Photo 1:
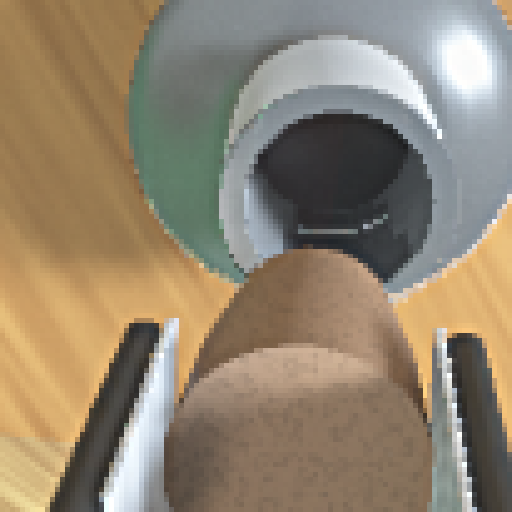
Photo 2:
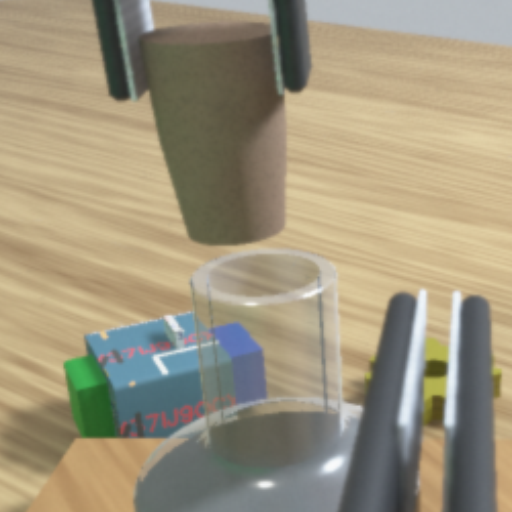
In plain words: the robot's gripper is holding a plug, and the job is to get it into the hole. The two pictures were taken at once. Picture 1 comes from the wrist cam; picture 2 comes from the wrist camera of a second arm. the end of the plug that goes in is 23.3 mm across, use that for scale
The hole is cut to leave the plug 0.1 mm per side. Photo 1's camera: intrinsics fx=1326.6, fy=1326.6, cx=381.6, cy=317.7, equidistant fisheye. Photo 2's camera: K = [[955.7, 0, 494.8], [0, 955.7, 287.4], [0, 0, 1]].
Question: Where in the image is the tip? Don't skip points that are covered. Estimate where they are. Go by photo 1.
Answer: (311, 323)
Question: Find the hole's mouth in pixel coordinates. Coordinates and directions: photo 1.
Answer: (338, 205)
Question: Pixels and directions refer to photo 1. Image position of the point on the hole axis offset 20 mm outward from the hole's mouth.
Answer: (343, 255)
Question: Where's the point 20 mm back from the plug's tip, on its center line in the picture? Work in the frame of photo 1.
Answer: (305, 393)
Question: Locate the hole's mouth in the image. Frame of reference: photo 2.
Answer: (264, 273)
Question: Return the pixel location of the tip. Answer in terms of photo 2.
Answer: (237, 228)
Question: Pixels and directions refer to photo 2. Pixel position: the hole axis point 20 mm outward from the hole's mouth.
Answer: (256, 183)
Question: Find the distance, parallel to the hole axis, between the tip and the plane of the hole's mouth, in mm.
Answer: 14 mm
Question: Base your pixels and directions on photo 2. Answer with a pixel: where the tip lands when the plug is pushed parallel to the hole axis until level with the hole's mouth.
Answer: (243, 294)
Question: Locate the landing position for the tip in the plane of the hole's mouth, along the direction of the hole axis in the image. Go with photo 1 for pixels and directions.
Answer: (310, 284)
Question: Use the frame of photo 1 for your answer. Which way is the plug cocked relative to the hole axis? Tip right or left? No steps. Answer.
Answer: right
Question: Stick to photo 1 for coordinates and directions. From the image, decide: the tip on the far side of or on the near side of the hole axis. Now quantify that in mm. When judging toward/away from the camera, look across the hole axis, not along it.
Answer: 10 mm to the far side
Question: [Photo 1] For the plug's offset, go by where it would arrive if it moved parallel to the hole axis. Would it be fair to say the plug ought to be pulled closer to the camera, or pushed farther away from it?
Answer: pulled
